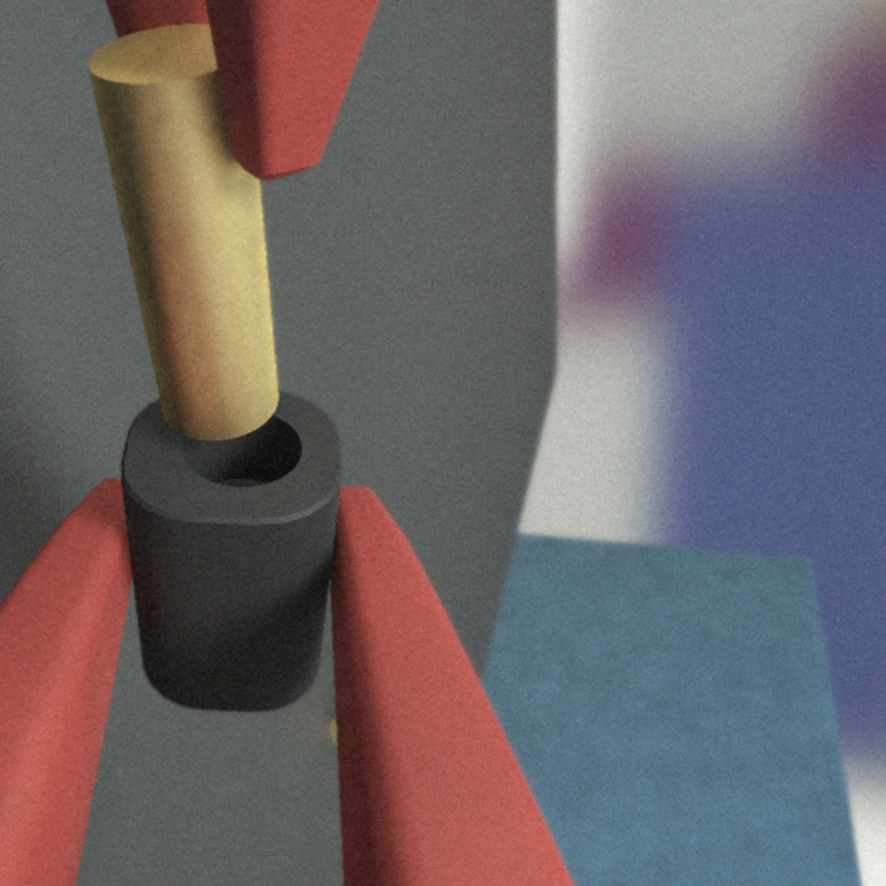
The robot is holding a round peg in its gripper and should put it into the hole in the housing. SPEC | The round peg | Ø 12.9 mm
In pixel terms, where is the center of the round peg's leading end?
[220, 401]

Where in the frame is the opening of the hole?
[242, 446]

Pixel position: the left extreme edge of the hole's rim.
[182, 446]

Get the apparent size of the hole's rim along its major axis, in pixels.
120 px

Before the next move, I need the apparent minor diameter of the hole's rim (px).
77 px

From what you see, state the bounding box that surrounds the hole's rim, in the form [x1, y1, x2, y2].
[182, 410, 301, 487]

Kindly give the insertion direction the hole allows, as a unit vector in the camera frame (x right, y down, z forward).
[0.00, 0.74, 0.67]

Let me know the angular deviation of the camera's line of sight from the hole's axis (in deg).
50°

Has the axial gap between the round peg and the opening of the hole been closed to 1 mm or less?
no

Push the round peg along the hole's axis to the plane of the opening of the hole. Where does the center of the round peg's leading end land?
[220, 427]

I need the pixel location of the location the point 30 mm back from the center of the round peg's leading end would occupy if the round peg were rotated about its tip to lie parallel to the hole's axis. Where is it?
[216, 122]

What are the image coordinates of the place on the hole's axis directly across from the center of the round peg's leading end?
[242, 419]

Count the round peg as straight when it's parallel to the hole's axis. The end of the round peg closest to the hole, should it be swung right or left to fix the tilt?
It should be swung left.

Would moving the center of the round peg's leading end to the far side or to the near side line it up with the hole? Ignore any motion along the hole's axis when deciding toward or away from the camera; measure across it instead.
near side

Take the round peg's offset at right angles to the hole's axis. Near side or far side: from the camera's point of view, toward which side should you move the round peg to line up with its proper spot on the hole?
Near side

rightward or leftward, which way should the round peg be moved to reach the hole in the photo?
rightward

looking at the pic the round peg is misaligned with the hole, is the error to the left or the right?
to the left

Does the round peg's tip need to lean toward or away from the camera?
It needs to lean toward the camera.

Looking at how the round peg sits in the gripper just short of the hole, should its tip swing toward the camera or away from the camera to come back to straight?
Its tip should swing 3° toward the camera.
